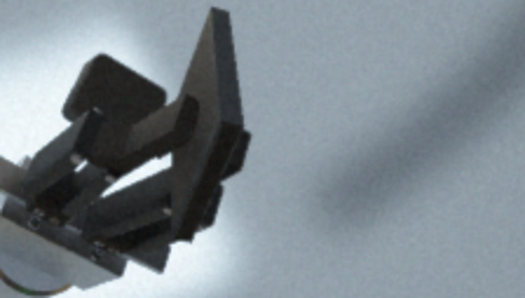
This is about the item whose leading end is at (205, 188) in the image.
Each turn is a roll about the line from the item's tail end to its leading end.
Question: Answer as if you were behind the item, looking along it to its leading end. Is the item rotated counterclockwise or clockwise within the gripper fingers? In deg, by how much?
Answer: clockwise, 19 degrees
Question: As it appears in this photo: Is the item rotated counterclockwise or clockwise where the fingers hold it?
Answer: counterclockwise
